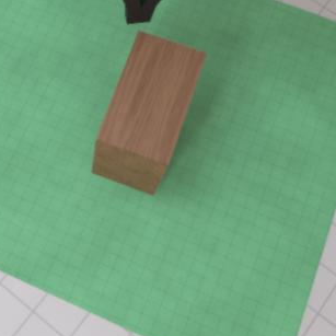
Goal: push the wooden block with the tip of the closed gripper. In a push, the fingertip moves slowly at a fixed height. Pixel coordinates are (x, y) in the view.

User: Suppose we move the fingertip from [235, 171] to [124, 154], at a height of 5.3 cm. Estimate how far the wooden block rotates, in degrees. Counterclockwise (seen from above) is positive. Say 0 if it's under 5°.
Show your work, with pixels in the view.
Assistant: In the view, it goes mostly left.
The center of mass is at [146, 115]. Projected to the push's height, it's at [148, 108].
The push's line passes below the center of mass.
Pushing left, below the center of mass, turns it clockwise.
Answer: -37
